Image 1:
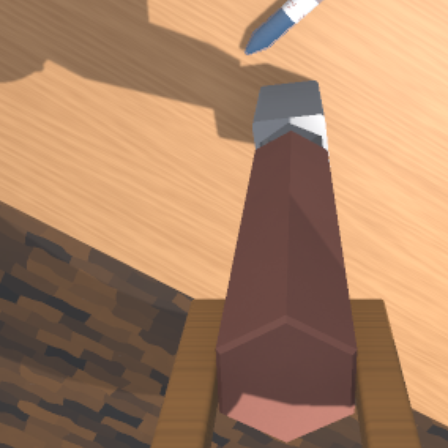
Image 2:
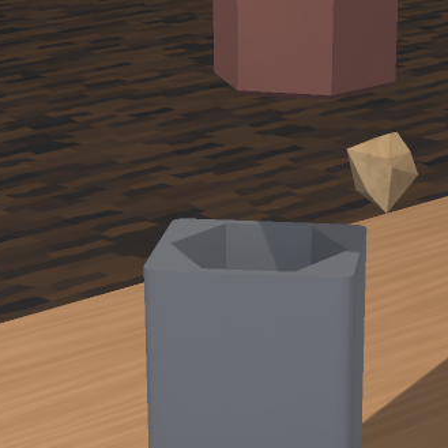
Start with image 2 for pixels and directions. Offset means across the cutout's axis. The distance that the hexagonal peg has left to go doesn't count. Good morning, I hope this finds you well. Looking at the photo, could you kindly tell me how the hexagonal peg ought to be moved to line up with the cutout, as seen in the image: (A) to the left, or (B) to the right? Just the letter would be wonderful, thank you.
A
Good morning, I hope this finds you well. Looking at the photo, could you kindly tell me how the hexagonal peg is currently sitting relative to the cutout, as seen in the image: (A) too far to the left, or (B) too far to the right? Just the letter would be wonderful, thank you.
B
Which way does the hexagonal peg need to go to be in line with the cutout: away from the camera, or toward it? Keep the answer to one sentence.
It needs to go away from the camera.
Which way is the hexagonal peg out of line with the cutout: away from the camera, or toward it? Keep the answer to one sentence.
It is out of line toward the camera.
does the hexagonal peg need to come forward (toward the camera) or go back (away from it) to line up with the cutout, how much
back, 1.6 mm
